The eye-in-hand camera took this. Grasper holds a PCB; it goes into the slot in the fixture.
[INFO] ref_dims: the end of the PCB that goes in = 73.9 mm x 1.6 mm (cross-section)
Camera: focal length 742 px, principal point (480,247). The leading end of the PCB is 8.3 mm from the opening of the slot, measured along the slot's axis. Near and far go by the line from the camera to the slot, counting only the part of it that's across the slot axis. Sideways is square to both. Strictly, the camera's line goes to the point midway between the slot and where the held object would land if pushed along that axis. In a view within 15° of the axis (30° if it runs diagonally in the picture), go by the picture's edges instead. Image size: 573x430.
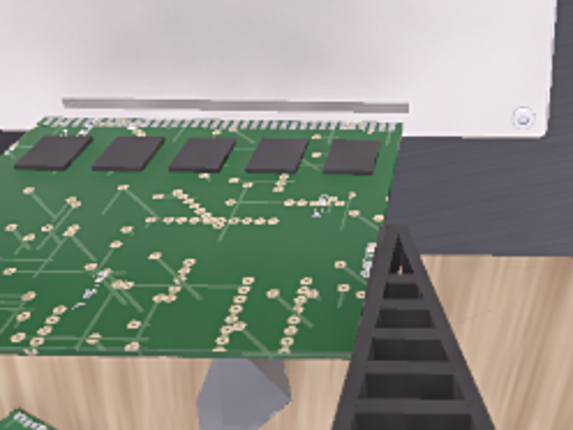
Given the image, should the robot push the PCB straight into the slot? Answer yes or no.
Yes. It's lined up and straight, so guide it straight in.
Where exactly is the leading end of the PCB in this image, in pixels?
(224,122)
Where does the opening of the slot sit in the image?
(235,105)
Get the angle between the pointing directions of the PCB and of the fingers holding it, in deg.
0°
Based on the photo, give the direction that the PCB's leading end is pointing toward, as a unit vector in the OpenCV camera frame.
[0.01, -0.58, 0.81]
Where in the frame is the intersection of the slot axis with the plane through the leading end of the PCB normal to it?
(224,122)
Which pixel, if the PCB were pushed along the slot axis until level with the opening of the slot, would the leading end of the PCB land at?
(235,105)
